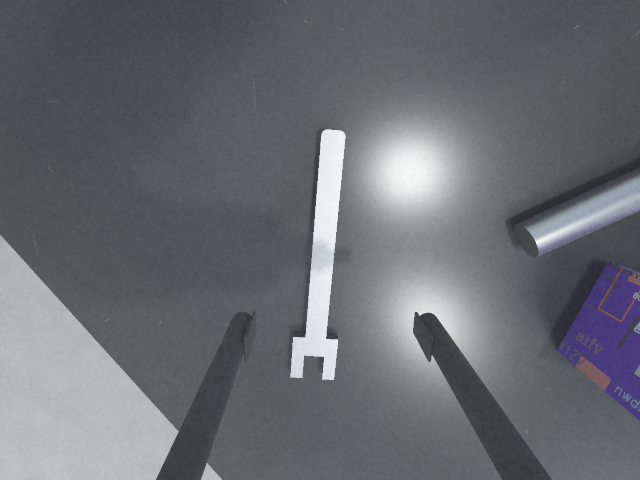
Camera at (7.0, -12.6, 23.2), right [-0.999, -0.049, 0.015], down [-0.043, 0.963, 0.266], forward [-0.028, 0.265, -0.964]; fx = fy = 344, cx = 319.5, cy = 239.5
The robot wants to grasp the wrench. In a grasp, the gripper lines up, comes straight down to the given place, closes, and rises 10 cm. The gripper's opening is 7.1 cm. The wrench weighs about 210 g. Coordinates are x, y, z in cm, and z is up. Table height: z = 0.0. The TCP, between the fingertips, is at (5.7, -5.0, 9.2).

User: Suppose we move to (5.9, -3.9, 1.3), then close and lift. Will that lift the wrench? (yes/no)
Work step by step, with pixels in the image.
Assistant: Open fingertips: (272, 277) and (376, 278)
Their height above the table: 1.3 cm
Way in: clear.
Between the pads: nothing. They close 0.4 cm short of it.
Answer: no
